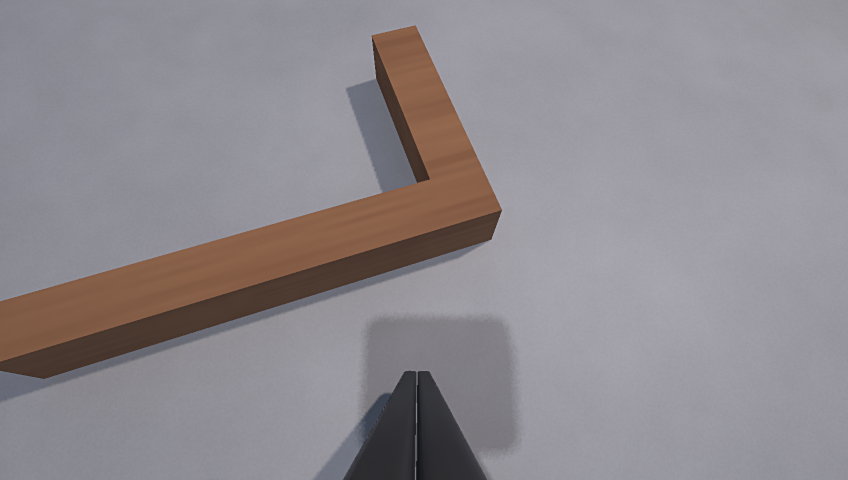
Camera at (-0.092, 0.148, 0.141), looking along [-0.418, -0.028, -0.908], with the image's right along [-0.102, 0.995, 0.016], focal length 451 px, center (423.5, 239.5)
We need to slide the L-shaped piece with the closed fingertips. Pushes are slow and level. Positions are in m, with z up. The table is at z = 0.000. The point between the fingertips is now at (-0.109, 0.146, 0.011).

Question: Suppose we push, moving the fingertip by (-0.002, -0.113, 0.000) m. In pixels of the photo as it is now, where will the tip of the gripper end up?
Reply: (28, 327)

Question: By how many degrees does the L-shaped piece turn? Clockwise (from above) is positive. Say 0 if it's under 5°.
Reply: 7
